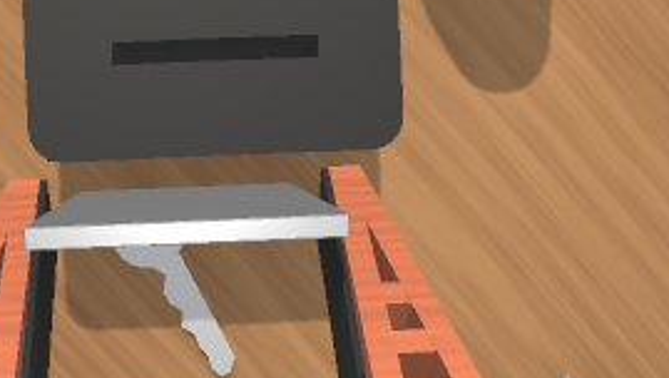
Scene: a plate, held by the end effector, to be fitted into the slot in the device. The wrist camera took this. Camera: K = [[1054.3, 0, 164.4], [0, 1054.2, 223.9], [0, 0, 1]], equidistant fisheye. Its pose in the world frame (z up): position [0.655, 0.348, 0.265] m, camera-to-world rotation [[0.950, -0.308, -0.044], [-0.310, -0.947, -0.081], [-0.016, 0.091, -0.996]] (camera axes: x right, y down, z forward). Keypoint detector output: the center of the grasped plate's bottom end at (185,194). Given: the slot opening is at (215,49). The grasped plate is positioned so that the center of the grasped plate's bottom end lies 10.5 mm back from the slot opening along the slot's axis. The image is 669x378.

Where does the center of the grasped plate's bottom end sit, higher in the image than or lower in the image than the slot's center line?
Lower
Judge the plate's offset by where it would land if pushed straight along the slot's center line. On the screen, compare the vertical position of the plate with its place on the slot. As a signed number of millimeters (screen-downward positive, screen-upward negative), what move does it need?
-28.2 mm
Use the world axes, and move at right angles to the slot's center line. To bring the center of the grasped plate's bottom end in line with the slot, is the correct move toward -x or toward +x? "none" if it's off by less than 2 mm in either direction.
+x
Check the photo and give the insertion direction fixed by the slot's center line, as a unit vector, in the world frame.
[0.00, 0.00, -1.00]
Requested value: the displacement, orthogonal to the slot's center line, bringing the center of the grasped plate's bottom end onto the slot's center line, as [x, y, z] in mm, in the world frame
[14.5, 24.9, 0.0]
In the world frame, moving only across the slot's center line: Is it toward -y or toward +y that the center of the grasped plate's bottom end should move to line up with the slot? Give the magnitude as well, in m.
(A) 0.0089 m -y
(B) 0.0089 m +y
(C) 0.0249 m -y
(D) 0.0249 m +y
D
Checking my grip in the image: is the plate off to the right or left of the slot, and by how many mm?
Left, 6.1 mm
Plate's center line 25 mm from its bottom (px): (185,204)
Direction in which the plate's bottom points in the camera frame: [0.02, -0.09, 1.00]
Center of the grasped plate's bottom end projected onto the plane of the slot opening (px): (184,191)
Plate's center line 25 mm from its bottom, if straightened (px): (185,204)
